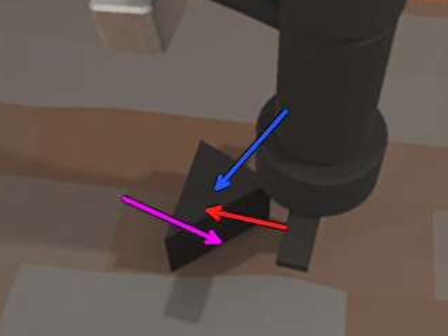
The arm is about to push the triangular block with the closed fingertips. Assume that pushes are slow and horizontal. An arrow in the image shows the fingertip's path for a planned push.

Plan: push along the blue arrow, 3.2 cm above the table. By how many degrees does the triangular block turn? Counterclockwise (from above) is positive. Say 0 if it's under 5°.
0
